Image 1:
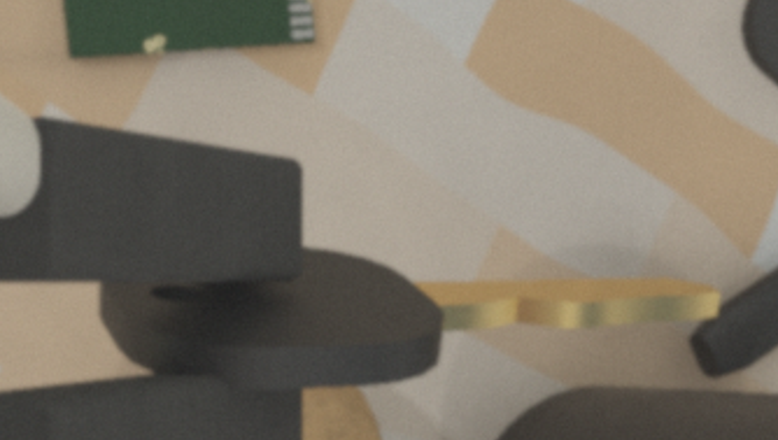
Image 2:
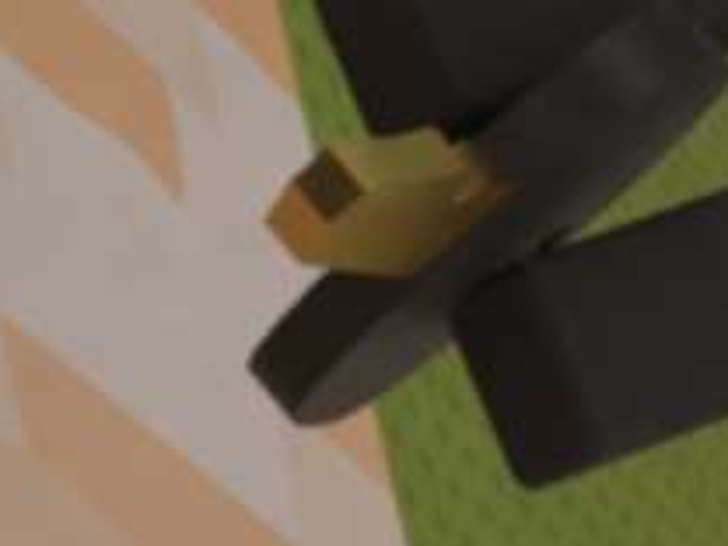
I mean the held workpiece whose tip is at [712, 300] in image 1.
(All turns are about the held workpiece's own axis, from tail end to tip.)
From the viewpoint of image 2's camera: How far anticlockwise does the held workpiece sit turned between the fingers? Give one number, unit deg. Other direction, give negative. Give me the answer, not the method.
18
